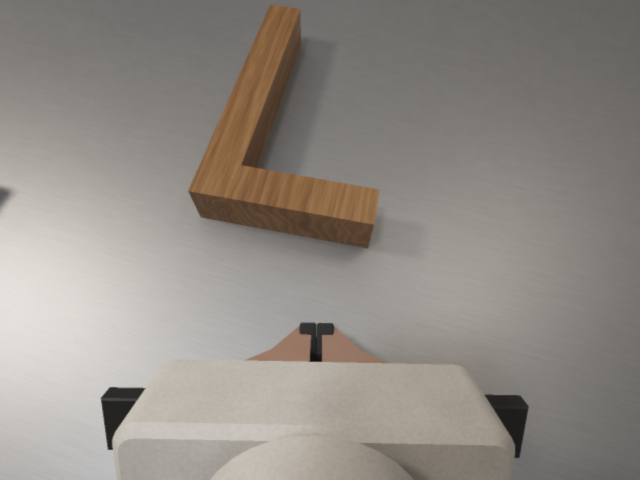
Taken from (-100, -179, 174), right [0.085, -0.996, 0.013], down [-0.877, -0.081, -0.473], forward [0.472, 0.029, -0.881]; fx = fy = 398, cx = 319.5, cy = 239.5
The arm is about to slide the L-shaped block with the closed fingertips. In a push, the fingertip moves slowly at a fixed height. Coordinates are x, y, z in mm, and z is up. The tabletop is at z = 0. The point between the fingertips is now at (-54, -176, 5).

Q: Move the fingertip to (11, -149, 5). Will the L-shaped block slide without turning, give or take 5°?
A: Yes
